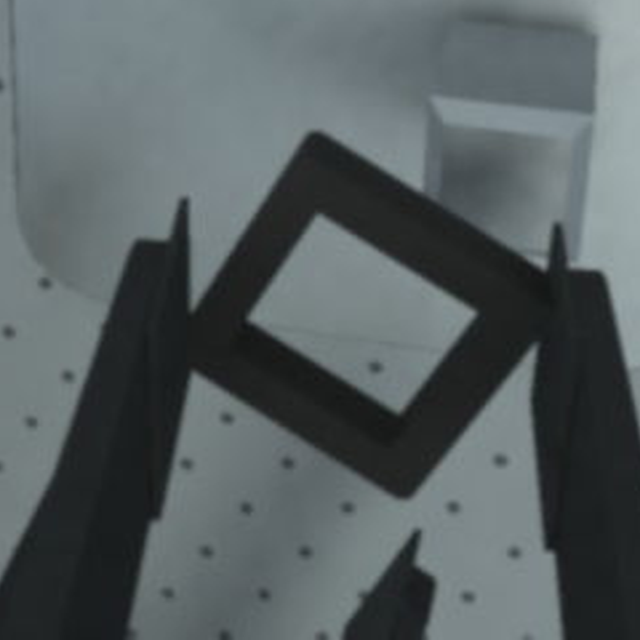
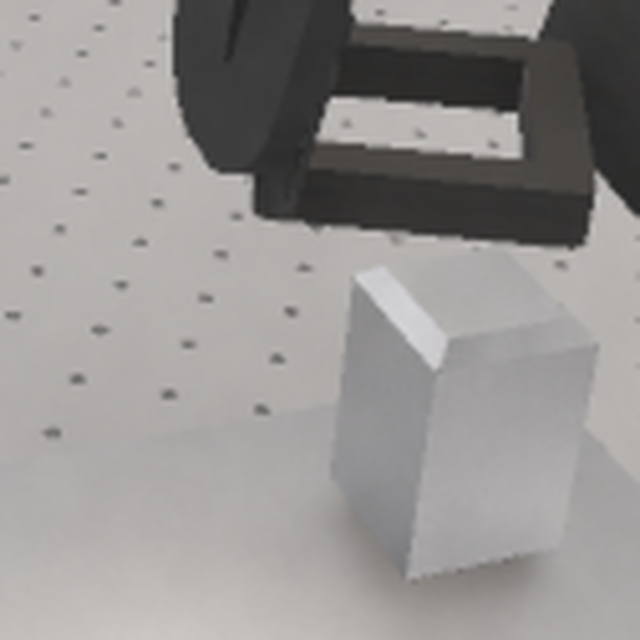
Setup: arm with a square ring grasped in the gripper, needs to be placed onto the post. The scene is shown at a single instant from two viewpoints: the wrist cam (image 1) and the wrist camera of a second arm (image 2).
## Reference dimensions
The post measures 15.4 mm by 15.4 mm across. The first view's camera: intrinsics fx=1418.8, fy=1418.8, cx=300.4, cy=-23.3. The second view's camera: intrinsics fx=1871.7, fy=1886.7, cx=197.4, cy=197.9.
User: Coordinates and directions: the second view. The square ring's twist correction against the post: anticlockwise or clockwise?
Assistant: The twist correction is anticlockwise.

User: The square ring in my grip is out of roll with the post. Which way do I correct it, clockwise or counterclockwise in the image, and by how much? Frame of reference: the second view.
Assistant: Counterclockwise, by 27°.

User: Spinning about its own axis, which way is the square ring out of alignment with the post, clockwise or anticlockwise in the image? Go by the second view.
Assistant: It's out clockwise.

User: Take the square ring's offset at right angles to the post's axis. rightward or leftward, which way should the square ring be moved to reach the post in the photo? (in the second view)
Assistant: rightward

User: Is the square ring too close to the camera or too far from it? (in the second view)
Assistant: Too close

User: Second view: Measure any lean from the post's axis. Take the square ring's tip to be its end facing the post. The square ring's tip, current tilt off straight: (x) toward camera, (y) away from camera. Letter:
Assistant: y

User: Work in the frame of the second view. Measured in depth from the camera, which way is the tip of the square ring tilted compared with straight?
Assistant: Away from the camera

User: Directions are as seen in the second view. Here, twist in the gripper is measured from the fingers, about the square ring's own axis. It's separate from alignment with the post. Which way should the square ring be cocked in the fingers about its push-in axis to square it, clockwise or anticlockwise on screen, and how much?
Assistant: anticlockwise, 27°

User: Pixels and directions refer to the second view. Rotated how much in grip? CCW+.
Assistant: -27°
